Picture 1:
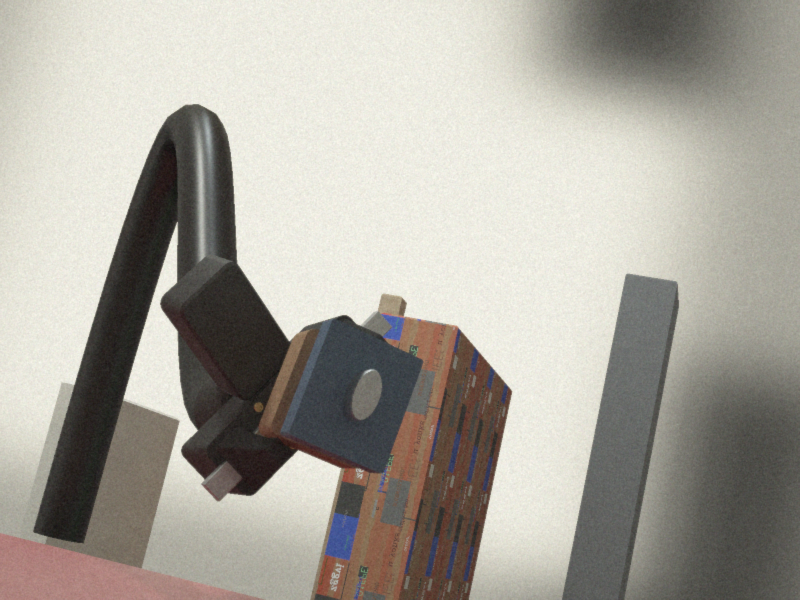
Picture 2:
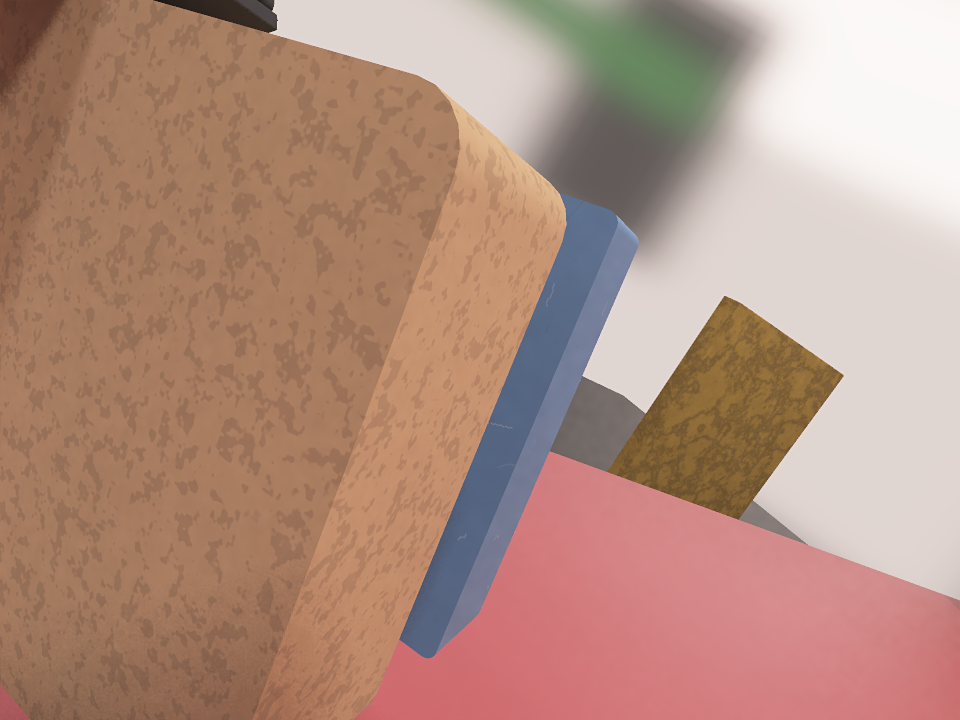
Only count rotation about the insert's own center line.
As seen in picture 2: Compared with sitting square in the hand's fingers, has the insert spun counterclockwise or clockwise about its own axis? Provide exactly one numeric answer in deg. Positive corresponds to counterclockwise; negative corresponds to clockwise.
-24
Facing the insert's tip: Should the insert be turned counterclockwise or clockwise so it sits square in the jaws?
clockwise
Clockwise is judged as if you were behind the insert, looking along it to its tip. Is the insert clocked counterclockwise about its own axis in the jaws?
no
